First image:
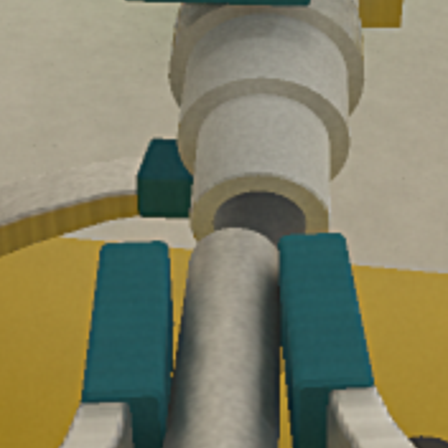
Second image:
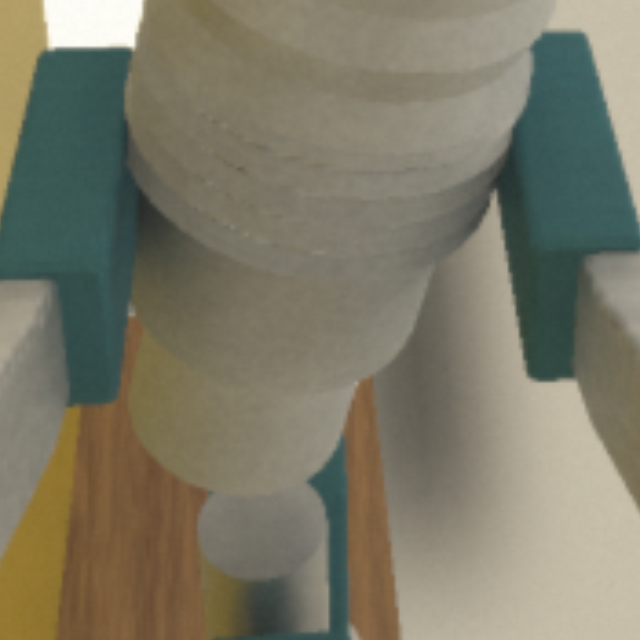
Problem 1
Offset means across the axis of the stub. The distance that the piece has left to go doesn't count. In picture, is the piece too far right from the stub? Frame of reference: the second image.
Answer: No
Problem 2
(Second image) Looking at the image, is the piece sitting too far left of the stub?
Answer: Yes
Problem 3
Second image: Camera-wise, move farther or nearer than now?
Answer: Nearer
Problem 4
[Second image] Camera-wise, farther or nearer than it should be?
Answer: Farther
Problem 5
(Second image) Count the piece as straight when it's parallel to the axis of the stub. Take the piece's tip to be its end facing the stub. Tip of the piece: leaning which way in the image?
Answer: Left
